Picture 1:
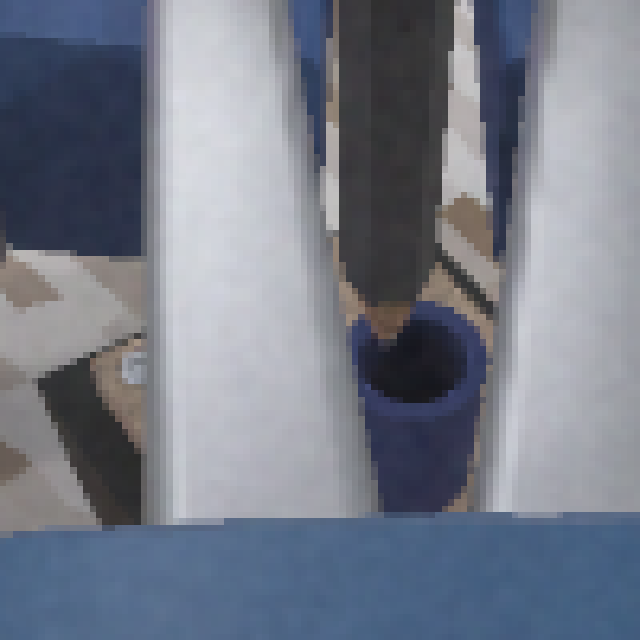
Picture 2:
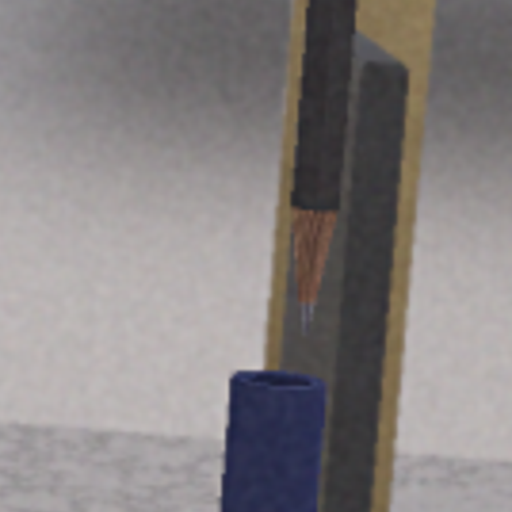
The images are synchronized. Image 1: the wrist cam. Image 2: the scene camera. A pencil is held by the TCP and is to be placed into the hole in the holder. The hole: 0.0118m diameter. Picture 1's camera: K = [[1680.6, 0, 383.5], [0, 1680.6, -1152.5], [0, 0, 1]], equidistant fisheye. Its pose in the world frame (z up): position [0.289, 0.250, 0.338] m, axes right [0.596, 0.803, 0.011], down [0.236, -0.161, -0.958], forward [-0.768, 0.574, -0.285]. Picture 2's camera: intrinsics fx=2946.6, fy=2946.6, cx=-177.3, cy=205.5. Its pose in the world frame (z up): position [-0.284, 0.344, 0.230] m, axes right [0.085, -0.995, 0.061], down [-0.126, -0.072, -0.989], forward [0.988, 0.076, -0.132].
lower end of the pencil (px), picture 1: (385, 346)
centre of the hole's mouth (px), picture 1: (413, 359)
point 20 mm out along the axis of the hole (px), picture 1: (418, 295)
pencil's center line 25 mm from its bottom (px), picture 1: (388, 260)
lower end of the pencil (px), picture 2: (304, 334)
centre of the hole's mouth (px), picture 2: (278, 379)
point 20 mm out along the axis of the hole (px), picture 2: (288, 266)
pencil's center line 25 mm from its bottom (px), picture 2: (316, 191)
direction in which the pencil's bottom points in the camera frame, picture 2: [-0.06, 0.99, 0.13]
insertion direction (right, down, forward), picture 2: [-0.06, 0.99, 0.13]
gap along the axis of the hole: 8 mm
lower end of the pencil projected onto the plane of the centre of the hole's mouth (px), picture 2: (300, 381)
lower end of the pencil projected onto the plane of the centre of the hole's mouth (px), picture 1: (384, 371)

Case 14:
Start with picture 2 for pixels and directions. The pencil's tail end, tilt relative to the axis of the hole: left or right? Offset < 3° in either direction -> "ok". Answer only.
ok

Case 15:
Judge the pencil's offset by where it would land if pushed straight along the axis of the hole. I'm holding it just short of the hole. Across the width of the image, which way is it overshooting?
To the right.

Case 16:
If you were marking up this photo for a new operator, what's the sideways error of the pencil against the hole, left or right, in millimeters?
Right, 4 mm
